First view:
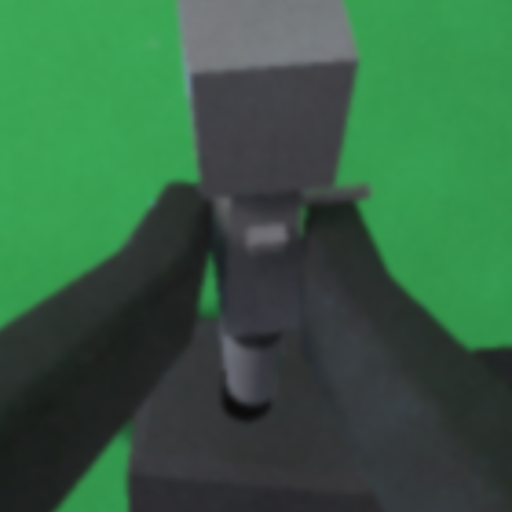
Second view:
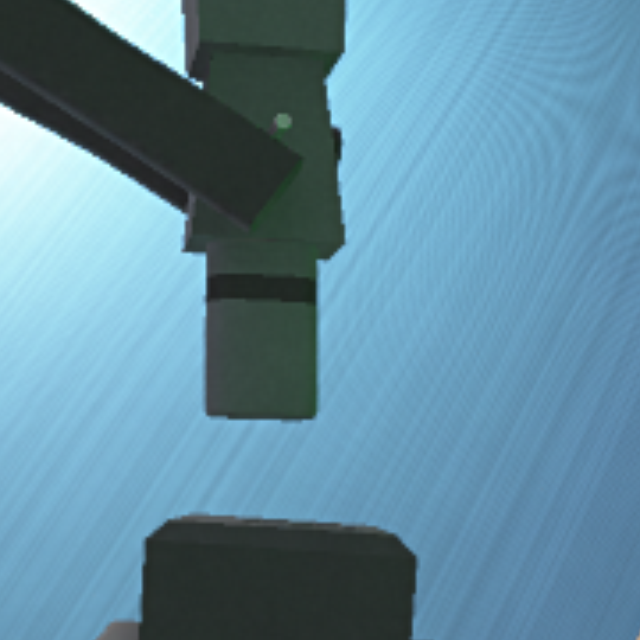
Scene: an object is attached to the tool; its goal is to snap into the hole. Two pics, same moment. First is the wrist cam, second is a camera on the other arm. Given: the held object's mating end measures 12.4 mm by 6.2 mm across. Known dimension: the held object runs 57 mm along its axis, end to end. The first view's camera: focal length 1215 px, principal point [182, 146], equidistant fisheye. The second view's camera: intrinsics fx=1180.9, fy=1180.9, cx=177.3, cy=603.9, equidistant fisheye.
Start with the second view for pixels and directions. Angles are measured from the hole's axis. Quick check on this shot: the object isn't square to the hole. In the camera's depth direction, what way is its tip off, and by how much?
Toward the camera, 2°
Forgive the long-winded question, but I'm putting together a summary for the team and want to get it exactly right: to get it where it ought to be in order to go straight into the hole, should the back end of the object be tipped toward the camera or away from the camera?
Toward
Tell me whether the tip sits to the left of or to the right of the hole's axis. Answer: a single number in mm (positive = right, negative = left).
-4.8
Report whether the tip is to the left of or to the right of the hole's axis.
left
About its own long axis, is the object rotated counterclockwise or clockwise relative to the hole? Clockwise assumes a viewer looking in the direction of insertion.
counterclockwise
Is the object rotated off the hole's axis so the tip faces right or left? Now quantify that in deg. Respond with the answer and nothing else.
3° right
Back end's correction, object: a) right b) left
a
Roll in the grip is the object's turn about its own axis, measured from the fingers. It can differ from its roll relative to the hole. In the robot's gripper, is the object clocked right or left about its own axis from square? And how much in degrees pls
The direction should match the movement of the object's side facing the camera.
12° right
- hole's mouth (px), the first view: [248, 380]
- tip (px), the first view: [250, 361]
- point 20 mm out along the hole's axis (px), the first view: [257, 284]
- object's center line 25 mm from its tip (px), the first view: [254, 232]
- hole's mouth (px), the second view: [298, 523]
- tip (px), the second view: [260, 417]
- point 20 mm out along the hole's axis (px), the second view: [309, 339]
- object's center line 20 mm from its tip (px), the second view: [262, 237]
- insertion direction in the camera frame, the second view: [-0.06, 0.99, 0.10]
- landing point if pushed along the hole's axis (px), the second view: [254, 520]
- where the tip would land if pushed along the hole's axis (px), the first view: [245, 411]
